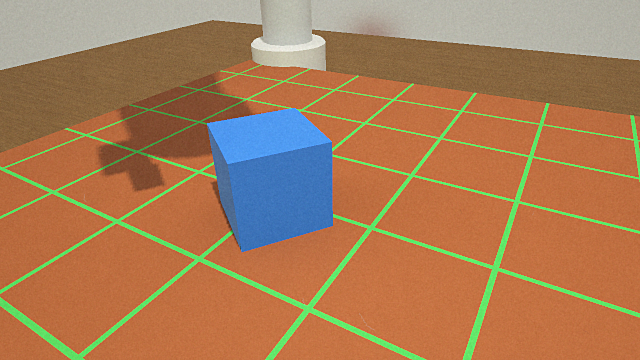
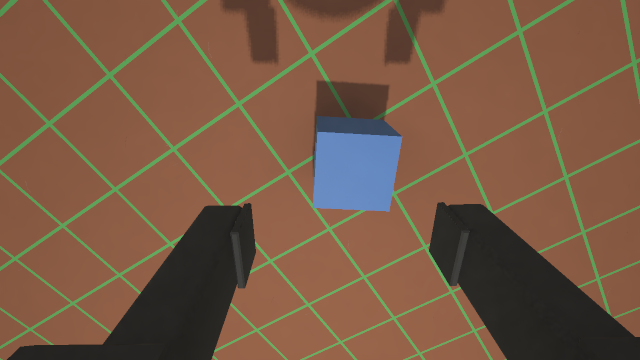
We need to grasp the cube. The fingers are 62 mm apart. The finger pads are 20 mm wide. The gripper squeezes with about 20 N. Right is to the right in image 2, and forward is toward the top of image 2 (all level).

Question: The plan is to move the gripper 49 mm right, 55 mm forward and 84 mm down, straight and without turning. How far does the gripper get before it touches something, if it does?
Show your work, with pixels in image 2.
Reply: Path of the gripper's tip: (343, 227) to (422, 57)
Height above the table: 119 mm to 35 mm
Nothing is in the way.
Answer: All the way

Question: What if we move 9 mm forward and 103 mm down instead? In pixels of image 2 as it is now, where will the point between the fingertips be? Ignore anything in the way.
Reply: (329, 132)

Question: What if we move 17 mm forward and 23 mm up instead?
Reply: (354, 220)

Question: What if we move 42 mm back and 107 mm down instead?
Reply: (328, 198)

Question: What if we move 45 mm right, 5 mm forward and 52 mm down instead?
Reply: (423, 162)
